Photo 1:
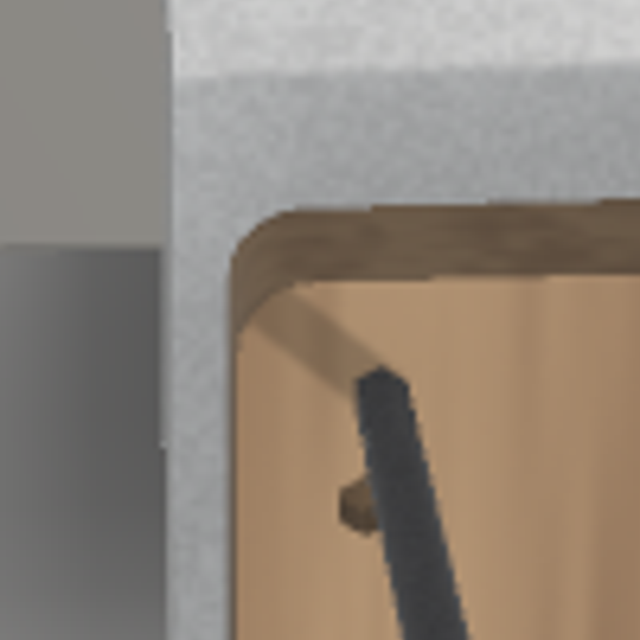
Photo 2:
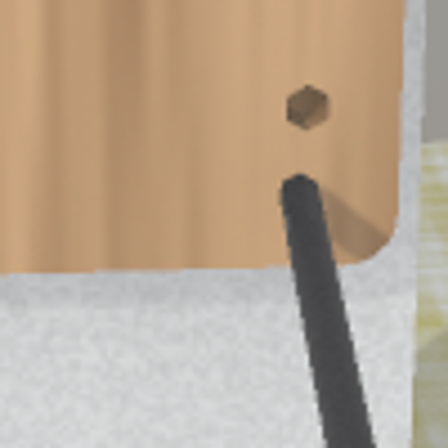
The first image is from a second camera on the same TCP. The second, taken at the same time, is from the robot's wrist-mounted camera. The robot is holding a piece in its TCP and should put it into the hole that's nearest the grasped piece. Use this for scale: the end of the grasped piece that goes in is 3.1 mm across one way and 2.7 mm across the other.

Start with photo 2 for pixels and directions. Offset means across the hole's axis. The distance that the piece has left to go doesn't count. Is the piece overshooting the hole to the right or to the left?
left

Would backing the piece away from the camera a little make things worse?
Yes

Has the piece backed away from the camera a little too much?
Yes
